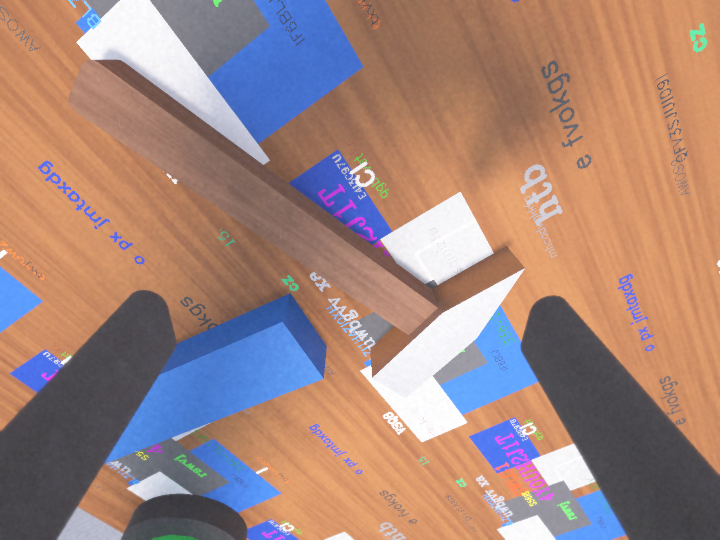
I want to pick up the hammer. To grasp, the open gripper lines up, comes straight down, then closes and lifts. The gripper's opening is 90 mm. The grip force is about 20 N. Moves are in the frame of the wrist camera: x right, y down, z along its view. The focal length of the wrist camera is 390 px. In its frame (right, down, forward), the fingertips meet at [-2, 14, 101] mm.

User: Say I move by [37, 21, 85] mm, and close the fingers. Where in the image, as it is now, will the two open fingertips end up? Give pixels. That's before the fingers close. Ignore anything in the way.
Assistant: [337, 340] and [525, 342]

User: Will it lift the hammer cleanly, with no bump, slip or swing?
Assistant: No

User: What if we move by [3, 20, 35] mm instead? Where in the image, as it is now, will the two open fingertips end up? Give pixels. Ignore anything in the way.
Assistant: [232, 364] and [489, 366]

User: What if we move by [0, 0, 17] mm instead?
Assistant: [202, 312] and [499, 316]

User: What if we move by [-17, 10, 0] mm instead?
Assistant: [110, 357] and [458, 361]

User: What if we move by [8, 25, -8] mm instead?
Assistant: [191, 430] and [568, 432]

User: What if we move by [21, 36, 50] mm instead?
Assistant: [292, 396] and [524, 398]

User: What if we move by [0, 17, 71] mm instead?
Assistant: [251, 337] and [456, 339]

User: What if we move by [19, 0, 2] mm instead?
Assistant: [253, 319] and [591, 322]
